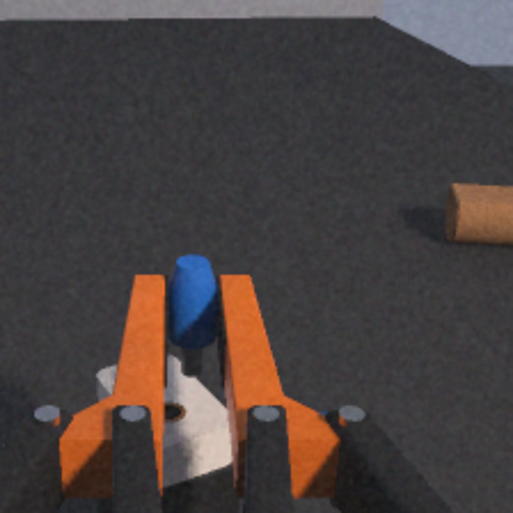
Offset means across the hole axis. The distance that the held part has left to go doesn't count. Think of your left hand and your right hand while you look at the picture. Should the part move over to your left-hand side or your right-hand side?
It should move over to the left-hand side.

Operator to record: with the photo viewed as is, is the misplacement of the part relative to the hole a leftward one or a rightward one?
Rightward

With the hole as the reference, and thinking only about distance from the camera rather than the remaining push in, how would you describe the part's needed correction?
Closer to the camera
